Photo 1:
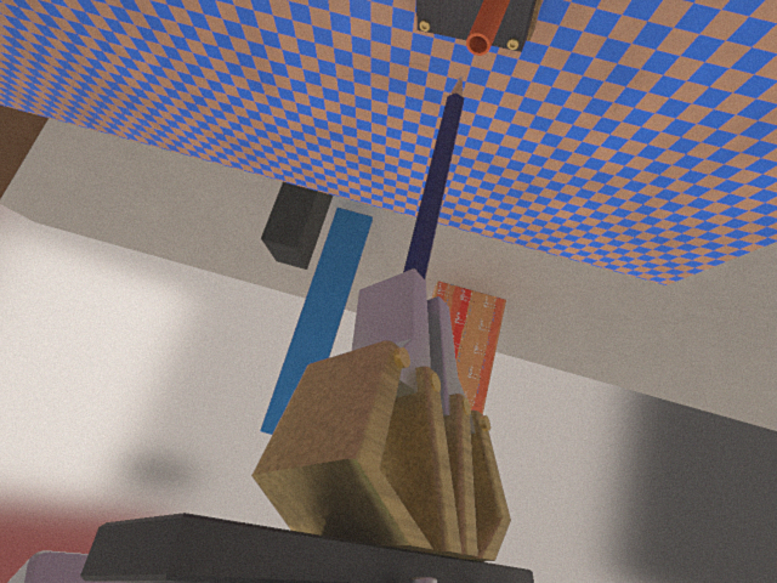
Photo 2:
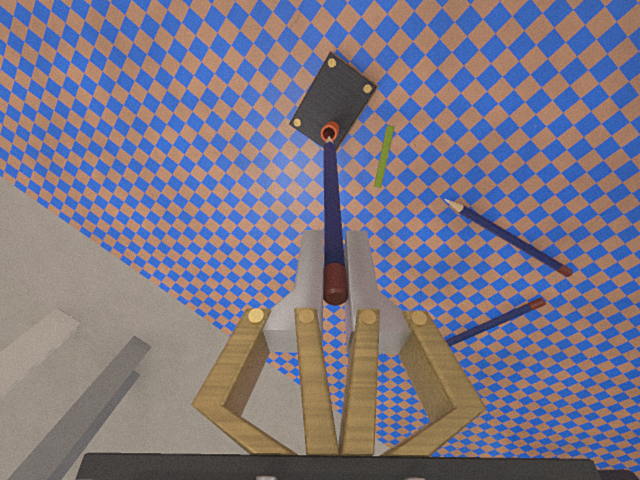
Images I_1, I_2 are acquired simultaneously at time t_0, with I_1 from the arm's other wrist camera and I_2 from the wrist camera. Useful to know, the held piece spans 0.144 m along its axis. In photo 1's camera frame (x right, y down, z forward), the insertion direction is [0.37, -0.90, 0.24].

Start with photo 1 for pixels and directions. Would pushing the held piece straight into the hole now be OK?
Not yet. Tilt the held piece's rear end 6.2° left and 14.4° away from the camera, pivoting on its leading end. Move the held piece 1 mm right and 1 mm away from the camera. Then slide it straight in.
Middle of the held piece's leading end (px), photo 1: [461, 76]
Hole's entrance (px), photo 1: [478, 44]
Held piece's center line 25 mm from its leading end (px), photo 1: [452, 112]
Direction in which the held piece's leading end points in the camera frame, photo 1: [0.23, -0.85, 0.47]
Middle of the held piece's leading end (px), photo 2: [329, 137]
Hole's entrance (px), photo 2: [328, 133]
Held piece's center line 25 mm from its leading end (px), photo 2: [329, 152]
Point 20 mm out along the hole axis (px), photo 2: [326, 136]
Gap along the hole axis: 22 mm
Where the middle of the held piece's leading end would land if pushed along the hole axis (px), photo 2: [331, 133]
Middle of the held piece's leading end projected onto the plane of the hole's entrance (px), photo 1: [476, 41]
